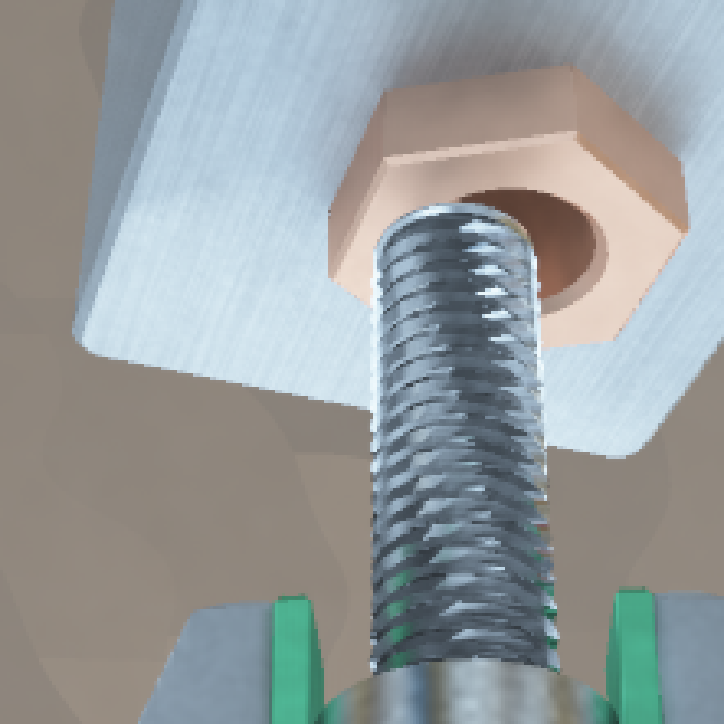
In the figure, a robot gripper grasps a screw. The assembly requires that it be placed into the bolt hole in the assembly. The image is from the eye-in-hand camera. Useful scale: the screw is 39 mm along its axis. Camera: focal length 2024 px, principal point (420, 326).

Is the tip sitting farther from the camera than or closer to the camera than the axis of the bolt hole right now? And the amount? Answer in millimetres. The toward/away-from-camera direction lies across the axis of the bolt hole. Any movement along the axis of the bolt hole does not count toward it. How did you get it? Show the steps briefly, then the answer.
Tip at (454, 252), bolt hole at (506, 257)
Gap along the axis ≈ 4.6 mm
Pushed straight in, it lands at (452, 197)
Its miss has a component of 62.7 px closer to the camera
Scale that way ≈ 10.56 px/mm
Offset = 62.7 / 10.56 = 5.9 mm
Final answer: 5.9 mm closer
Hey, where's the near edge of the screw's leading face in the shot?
(451, 199)
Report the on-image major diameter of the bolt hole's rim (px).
180
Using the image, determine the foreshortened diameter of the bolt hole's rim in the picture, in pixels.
117
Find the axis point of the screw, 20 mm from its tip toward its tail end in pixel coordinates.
(461, 531)
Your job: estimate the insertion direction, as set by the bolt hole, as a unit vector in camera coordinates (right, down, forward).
[-0.01, -0.78, 0.63]
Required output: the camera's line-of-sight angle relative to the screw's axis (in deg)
49
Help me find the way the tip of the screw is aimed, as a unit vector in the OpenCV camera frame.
[-0.01, -0.78, 0.63]
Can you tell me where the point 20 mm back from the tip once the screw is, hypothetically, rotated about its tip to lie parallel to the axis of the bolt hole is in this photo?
(461, 531)
